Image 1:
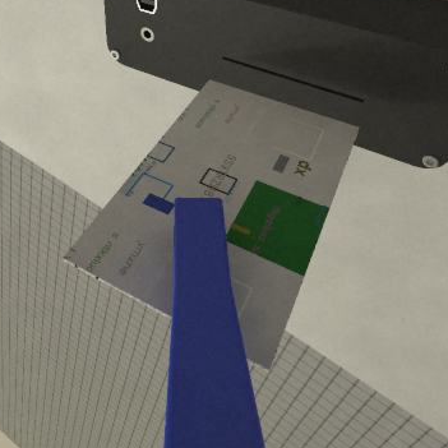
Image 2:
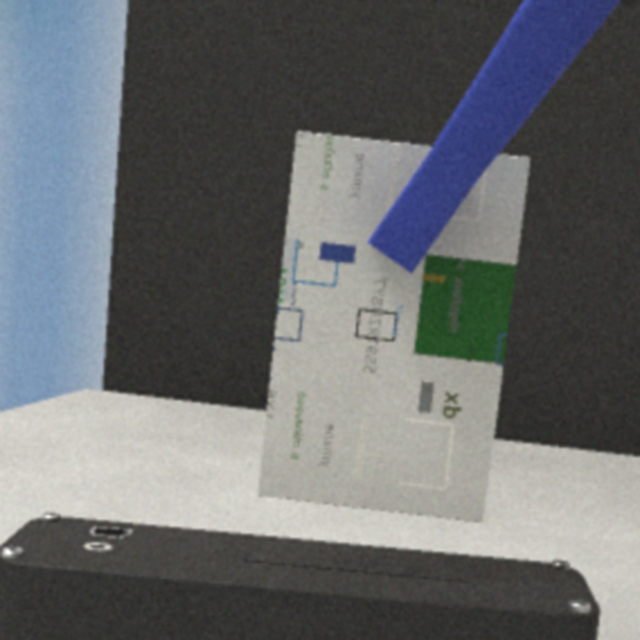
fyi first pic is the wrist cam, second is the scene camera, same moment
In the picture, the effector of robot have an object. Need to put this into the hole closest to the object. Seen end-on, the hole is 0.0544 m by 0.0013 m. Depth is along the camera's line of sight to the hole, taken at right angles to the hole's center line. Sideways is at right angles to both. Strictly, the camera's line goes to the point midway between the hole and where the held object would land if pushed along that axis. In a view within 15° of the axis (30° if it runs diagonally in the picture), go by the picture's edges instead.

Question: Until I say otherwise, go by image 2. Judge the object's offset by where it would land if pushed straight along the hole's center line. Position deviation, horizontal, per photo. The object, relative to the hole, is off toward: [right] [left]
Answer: Right
